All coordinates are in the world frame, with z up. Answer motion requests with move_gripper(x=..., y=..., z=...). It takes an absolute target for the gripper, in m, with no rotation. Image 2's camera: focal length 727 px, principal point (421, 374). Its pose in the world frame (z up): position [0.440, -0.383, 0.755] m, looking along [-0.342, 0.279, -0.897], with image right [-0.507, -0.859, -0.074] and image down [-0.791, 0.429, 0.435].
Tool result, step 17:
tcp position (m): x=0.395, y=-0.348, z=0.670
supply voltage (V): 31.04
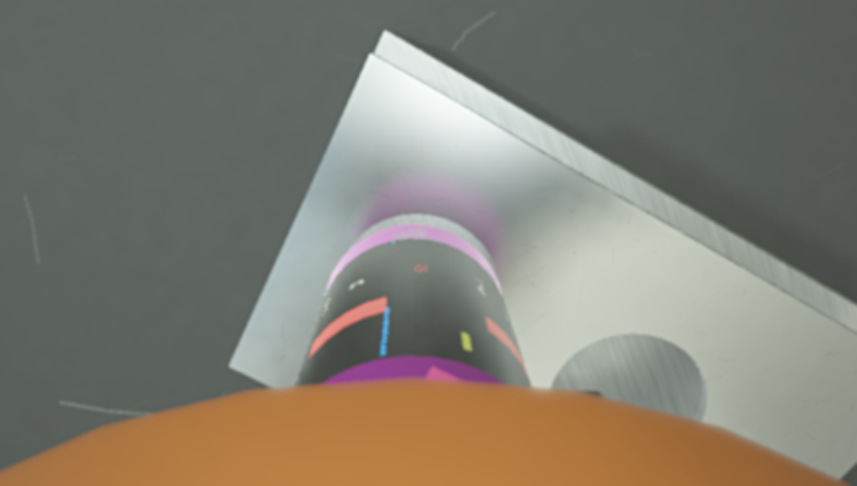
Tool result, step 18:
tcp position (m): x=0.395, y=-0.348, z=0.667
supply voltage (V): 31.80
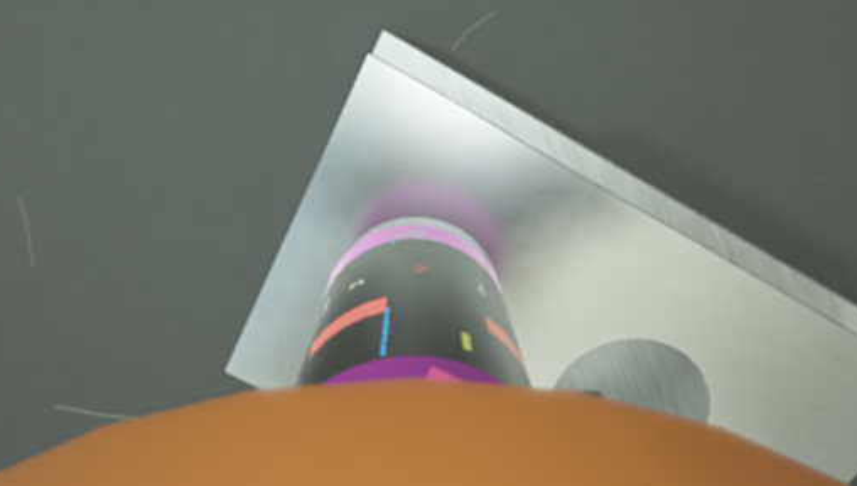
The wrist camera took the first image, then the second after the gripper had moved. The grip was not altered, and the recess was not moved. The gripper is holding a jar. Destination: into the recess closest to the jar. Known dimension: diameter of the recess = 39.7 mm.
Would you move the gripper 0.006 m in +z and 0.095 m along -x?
move_gripper(x=0.300, y=-0.348, z=0.673)
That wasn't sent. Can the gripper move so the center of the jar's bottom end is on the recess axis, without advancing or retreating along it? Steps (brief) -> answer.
Now at x=0.395, y=-0.348, z=0.667
Move by x=-0.002, y=0.002, z=0.000
x: 0.395 - 0.002 = 0.393
y: -0.348 + 0.002 = -0.346
z: 0.667 + 0.000 = 0.667
Final answer: move_gripper(x=0.393, y=-0.346, z=0.667)
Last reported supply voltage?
31.80 V
